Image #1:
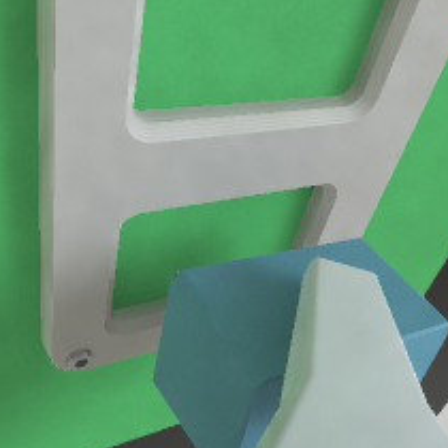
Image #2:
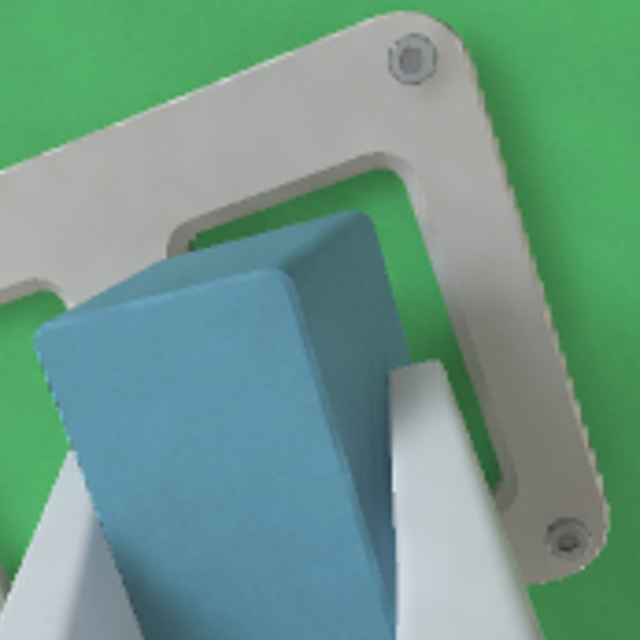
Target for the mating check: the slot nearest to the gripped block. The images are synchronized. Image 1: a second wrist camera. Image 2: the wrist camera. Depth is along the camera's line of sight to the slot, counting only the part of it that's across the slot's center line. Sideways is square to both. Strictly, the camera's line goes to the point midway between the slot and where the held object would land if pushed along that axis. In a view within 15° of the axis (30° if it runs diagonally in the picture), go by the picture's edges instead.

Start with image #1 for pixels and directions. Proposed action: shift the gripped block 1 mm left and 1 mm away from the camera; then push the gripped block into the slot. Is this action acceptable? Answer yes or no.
No. Tilt the gripped block's back end 5° left and 5° away from the camera, pivoting on its leading end. Turn it 4° counterclockwise, as seen from its back end. Then make that move, and guide it straight in.
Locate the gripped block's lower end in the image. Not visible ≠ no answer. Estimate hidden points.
(260, 308)
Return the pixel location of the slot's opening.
(223, 260)
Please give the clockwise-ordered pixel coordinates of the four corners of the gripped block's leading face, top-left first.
(173, 271), (362, 237), (323, 334), (153, 382)
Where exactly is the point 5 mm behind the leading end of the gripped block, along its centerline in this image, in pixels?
(274, 325)
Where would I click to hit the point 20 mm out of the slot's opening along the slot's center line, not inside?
(273, 337)
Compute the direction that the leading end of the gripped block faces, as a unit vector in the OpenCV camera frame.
[-0.56, -0.67, 0.49]
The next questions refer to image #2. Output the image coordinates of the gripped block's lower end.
(308, 415)
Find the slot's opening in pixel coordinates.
(342, 372)
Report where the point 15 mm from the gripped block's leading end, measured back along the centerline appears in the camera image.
(260, 468)
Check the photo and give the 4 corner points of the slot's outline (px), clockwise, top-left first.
(174, 243), (394, 162), (507, 499), (298, 551)
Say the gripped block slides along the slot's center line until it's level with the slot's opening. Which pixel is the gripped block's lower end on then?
(330, 375)
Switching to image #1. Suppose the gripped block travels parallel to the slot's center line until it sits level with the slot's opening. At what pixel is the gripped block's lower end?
(225, 254)
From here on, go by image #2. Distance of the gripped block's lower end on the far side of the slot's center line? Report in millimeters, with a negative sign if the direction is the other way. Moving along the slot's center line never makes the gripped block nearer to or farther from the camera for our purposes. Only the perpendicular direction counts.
1
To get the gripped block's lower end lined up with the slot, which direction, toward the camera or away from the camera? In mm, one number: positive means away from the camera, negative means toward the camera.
-1
